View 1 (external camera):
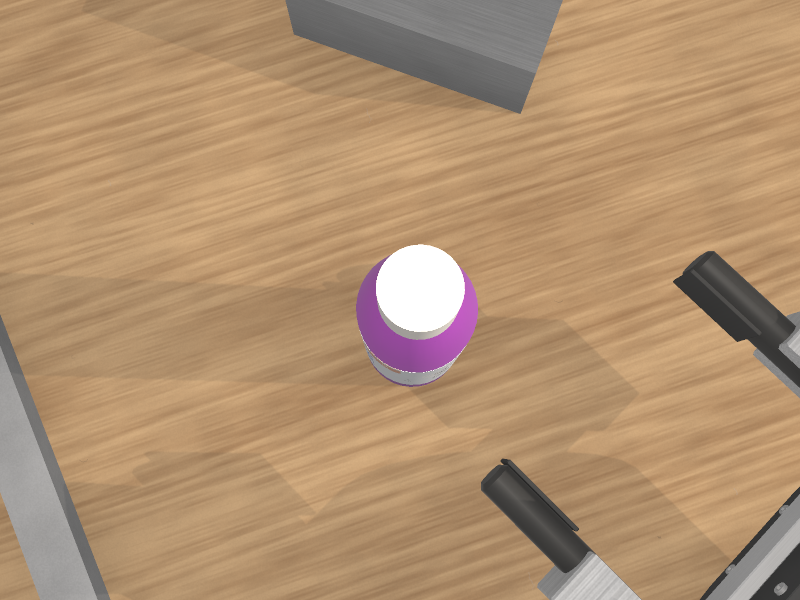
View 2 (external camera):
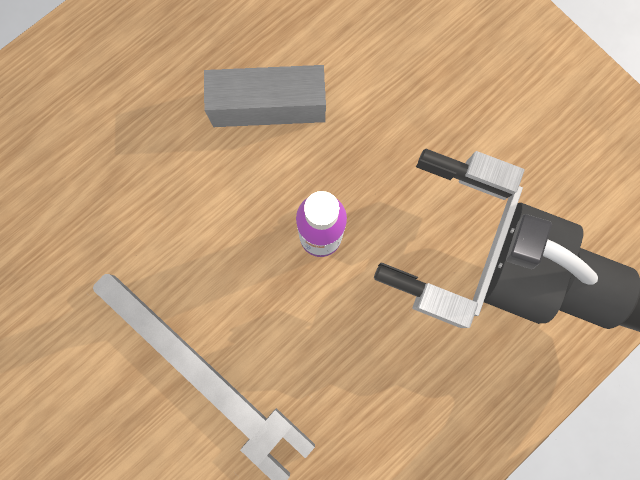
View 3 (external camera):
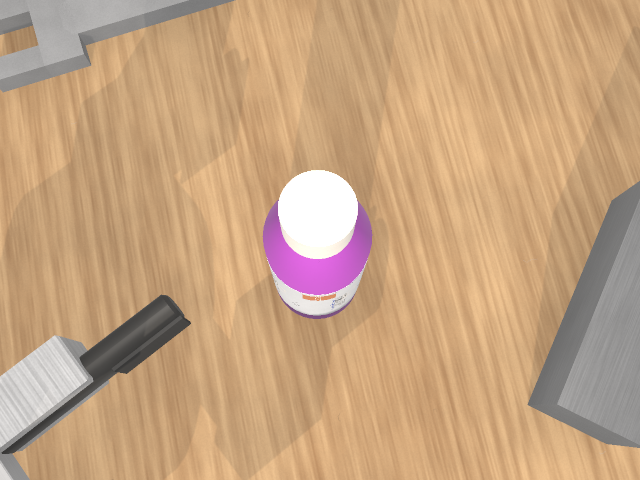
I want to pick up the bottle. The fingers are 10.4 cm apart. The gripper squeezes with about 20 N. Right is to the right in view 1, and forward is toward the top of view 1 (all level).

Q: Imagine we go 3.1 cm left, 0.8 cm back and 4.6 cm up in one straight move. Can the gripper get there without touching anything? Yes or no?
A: Yes
